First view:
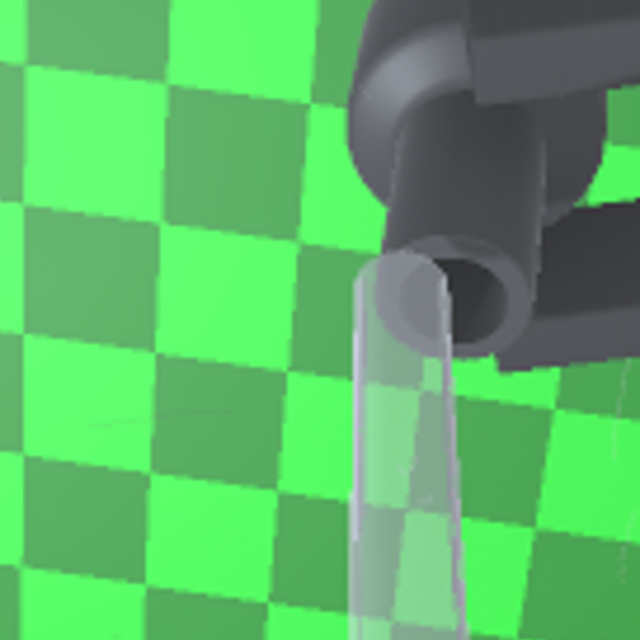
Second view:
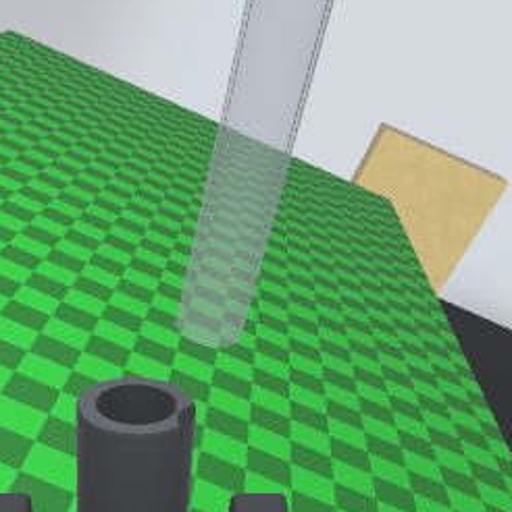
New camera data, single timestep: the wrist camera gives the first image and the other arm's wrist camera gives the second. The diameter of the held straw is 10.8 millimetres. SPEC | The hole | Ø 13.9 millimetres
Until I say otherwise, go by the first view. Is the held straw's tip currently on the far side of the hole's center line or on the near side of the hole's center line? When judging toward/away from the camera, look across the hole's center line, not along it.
near side
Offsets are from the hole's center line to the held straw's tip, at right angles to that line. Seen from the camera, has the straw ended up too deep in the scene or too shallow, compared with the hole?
Too shallow
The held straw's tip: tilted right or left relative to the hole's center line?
left
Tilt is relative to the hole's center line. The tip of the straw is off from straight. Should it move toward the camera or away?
toward
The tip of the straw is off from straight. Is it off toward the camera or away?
away
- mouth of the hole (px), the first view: (453, 302)
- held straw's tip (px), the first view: (401, 291)
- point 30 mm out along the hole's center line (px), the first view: (432, 472)
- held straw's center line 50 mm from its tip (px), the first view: (407, 570)
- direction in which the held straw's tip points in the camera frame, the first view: [-0.01, -0.66, 0.75]
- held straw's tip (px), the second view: (208, 329)
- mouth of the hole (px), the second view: (136, 403)
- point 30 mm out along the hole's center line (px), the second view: (141, 228)
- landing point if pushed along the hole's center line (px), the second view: (203, 392)
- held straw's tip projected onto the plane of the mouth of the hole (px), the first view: (411, 227)
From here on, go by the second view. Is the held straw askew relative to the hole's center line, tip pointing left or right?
left
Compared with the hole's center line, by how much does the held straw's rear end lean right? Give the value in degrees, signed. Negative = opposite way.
8
